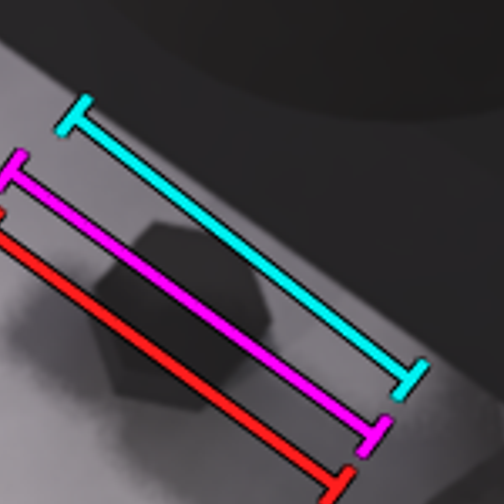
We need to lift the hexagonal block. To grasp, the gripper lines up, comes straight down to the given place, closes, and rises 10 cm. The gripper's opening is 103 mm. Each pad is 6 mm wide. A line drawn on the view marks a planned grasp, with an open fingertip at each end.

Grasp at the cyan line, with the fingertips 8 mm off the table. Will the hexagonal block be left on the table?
Yes.
